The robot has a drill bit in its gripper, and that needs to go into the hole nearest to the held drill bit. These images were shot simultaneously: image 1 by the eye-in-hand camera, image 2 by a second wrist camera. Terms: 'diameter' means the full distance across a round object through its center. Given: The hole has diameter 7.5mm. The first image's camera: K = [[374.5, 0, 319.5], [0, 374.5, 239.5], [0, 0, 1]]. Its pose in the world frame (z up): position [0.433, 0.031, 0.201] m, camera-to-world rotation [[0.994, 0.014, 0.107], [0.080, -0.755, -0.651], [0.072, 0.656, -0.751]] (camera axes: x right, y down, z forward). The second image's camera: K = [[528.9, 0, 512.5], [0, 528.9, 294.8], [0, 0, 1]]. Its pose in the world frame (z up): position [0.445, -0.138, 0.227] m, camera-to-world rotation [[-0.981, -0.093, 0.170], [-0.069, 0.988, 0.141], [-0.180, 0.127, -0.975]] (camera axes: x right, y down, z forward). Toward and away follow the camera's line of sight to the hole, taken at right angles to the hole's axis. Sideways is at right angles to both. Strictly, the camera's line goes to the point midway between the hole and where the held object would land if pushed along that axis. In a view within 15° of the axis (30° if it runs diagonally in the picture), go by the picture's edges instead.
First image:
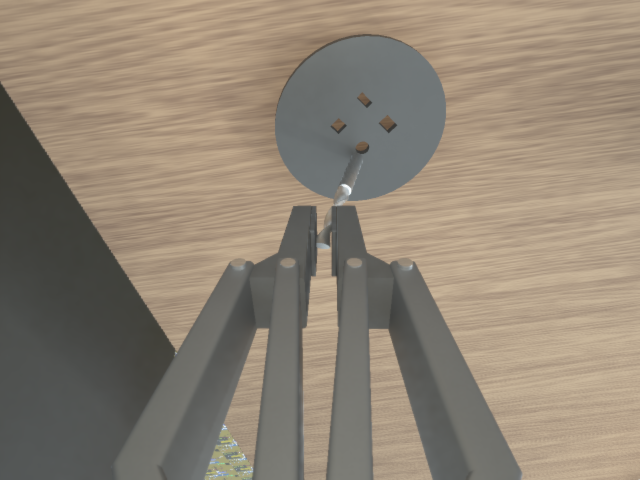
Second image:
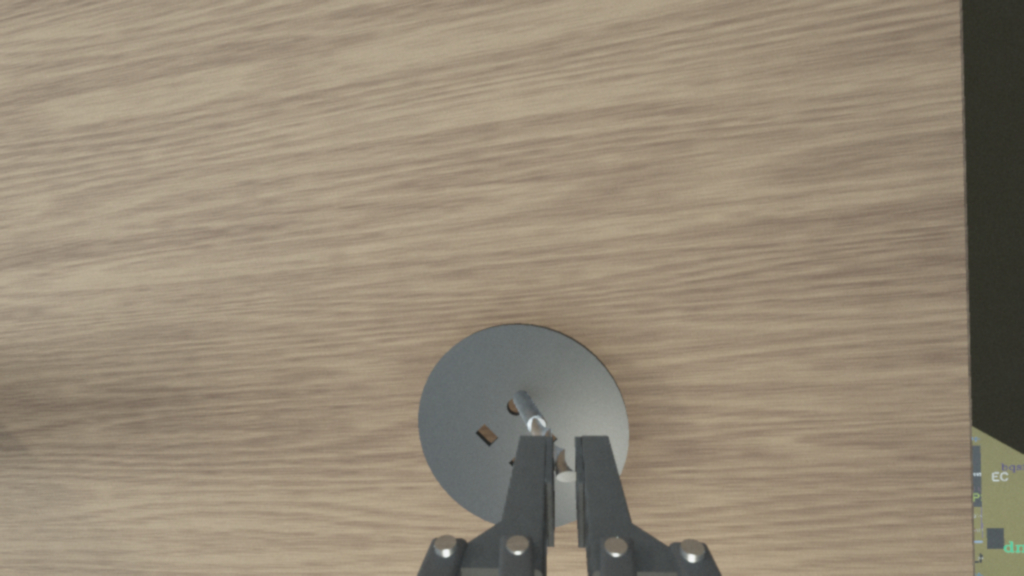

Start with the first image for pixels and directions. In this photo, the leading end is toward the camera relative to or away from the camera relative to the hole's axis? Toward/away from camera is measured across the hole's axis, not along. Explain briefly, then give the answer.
The first image: leading end at (357, 158), hole at (362, 147)
The second image: leading end at (520, 398), hole at (515, 407)
Let g be the gap along the axis, d the offset away from the first image's camera, and s the offset to the right in the first image
s ≈ -4.1 mm
In the first image it looks 4.1 mm out along the axis: 0.49 g + 0.87 d + 0.02 s = 4.1
In the second image it looks -4.3 mm out along the axis: 0.37 g - 0.64 d + 0.68 s = -4.3
Solving: g = 2.1 mm, d = 3.6 mm
Answer: away
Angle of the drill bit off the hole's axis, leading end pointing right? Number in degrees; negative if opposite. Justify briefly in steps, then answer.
Leading end at (357, 158)
50 mm back along its center line: (335, 212)
If it were straight, that would be at (374, 213)
The difference has a component of 36.7 px left
At about 2.25 px/mm, that's 36.7 / 2.25 = 16.3 mm
Its tail end leans asin(16.3 / 50) = 19° that way, so its leading end points right
Answer: 19
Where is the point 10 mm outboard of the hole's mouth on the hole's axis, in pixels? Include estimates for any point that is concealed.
(365, 157)
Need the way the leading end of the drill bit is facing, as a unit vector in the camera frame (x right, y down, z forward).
[0.27, -0.65, 0.71]
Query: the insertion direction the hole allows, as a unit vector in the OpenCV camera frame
[-0.07, -0.66, 0.75]
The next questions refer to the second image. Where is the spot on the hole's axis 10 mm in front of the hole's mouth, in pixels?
(511, 415)
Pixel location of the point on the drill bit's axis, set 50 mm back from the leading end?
(549, 444)
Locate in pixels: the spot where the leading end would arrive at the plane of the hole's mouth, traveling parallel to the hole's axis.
(521, 396)
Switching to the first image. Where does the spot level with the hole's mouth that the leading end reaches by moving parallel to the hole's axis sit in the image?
(356, 156)
